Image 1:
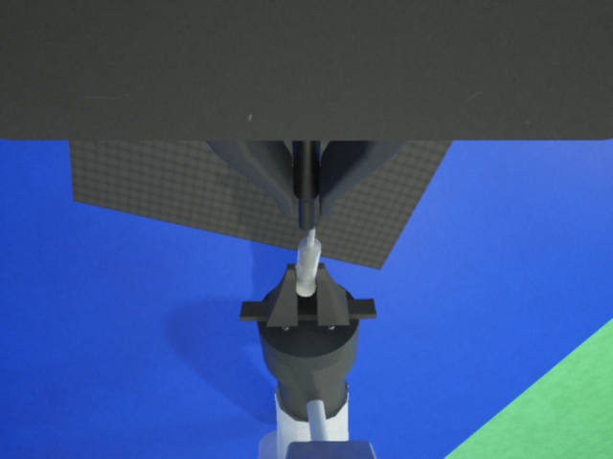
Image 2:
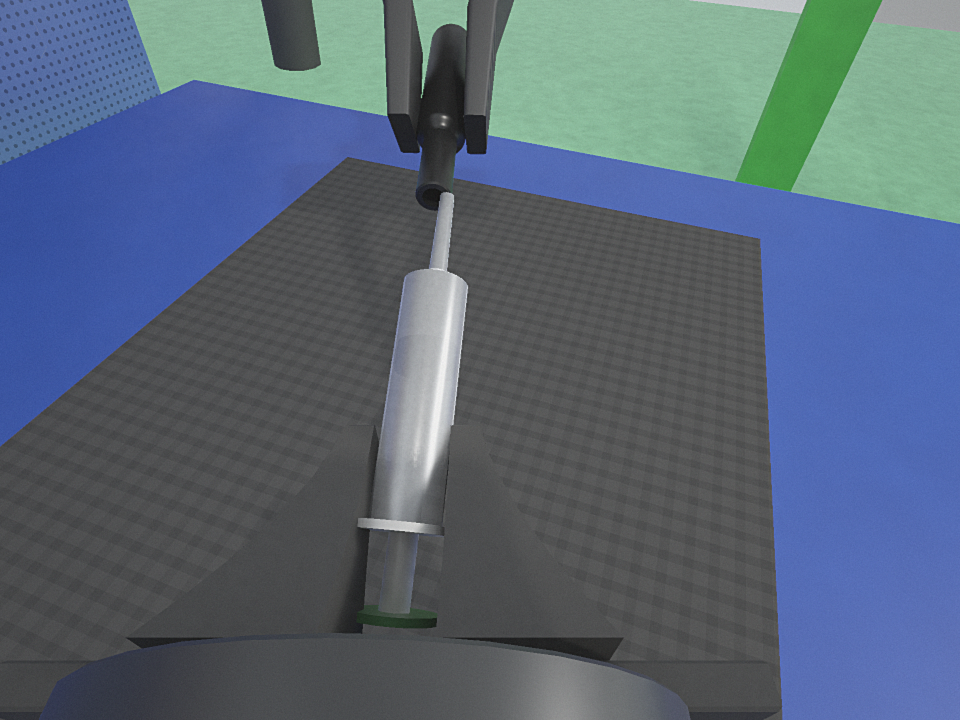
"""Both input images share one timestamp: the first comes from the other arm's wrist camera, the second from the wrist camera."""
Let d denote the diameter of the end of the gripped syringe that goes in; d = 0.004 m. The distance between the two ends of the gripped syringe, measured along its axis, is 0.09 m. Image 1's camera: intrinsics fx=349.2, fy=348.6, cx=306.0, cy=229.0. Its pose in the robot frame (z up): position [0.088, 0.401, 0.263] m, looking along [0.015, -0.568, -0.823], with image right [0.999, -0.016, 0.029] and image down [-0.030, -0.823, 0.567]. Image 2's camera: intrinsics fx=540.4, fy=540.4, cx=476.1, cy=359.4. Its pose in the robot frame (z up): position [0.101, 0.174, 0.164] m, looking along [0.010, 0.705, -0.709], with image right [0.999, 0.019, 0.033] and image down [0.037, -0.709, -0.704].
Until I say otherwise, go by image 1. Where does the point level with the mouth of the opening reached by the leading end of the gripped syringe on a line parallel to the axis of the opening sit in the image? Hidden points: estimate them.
[312, 226]
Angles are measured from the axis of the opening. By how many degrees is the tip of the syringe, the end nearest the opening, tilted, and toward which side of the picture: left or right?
3° to the right
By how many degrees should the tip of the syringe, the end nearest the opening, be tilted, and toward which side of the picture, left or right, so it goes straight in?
3° to the left
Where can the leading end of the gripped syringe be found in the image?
[312, 227]
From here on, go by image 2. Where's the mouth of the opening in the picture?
[433, 197]
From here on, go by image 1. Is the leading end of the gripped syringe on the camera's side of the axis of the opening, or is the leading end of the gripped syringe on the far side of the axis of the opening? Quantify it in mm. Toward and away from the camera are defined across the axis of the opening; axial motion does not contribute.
Camera's side, 0.8 mm
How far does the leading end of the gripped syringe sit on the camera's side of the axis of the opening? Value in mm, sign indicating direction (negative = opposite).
0.8
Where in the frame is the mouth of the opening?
[306, 225]
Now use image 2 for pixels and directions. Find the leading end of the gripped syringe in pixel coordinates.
[447, 196]
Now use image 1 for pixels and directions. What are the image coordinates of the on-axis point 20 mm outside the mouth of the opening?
[306, 249]
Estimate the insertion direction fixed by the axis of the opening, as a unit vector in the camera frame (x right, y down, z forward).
[0.00, -0.70, -0.71]
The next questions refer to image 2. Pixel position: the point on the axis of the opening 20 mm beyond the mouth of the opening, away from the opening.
[426, 258]
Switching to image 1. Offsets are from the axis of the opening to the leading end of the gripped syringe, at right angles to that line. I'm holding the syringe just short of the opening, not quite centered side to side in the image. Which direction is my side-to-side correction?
Leftward.
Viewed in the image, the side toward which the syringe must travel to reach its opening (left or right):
Left
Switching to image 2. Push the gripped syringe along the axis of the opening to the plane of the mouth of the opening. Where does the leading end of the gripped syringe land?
[447, 194]
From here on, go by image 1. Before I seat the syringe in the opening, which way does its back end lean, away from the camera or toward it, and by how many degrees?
Away from the camera, by 15 degrees.
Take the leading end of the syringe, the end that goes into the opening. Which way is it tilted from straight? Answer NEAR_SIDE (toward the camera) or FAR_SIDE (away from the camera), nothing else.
NEAR_SIDE
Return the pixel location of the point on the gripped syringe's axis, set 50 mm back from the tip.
[307, 264]
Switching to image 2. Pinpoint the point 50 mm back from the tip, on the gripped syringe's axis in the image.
[420, 403]
